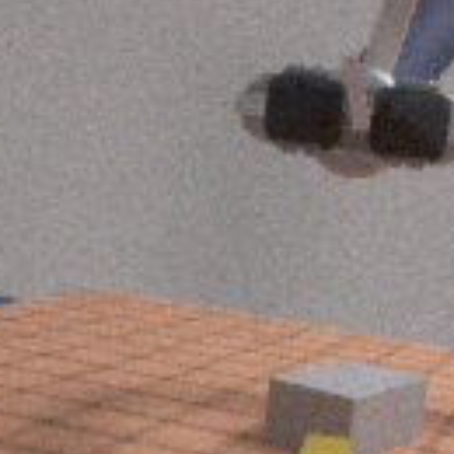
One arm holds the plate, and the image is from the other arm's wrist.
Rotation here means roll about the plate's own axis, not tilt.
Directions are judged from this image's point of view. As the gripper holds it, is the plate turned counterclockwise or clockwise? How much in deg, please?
Counterclockwise, 17 deg
